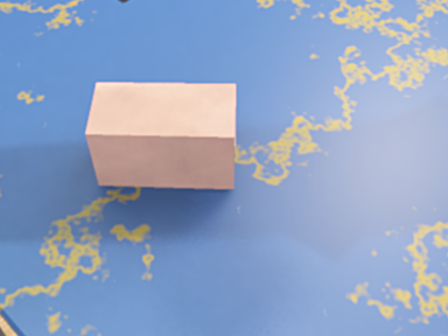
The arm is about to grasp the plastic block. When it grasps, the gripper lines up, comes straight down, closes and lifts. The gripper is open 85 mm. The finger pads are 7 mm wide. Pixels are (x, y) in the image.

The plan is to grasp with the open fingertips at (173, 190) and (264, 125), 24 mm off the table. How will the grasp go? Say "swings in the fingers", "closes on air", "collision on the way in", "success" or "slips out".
slips out
